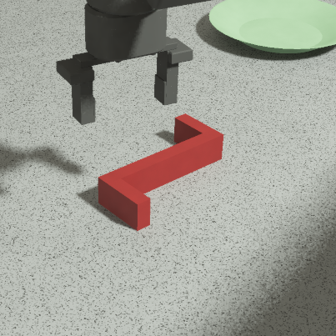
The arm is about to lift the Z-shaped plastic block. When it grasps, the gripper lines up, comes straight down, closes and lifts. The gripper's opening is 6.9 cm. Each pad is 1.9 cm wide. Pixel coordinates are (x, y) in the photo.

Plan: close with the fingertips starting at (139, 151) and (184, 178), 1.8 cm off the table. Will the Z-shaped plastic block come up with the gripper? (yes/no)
yes
